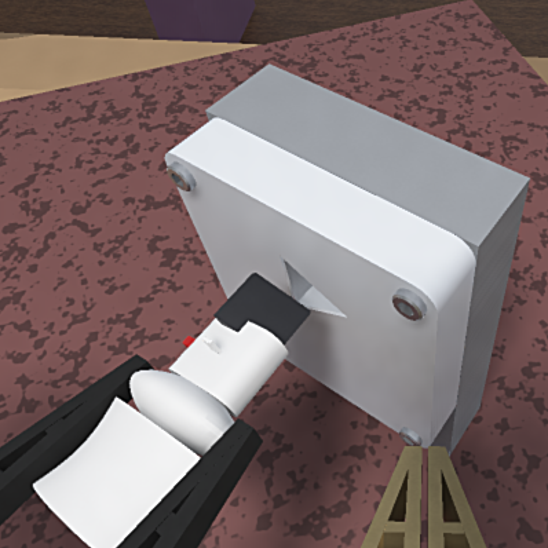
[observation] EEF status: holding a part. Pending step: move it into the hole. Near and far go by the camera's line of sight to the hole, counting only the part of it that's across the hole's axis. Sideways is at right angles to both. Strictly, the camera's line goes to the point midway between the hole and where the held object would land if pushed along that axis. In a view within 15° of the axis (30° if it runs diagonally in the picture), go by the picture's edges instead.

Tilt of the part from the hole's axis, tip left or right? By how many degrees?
left, 2°
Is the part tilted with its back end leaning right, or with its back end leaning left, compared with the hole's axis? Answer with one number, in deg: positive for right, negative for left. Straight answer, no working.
2
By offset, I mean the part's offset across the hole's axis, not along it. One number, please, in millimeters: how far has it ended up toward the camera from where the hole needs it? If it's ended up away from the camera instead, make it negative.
+5 mm
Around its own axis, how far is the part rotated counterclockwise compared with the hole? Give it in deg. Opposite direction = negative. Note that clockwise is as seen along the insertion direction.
16
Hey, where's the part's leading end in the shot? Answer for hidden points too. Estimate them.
(283, 299)
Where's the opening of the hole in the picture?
(306, 293)
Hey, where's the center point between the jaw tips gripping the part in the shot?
(195, 394)
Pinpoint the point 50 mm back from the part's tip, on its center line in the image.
(95, 514)
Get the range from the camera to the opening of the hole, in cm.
13.5 cm
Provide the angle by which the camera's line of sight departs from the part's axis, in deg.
73°
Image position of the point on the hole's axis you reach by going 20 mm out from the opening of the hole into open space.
(244, 360)
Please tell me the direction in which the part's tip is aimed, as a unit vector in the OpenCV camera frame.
[0.53, -0.70, 0.48]
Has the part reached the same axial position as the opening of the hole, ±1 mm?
no
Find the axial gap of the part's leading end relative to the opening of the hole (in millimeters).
6 mm
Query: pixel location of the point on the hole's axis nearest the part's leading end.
(288, 313)
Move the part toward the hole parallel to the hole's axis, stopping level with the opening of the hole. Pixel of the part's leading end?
(302, 279)
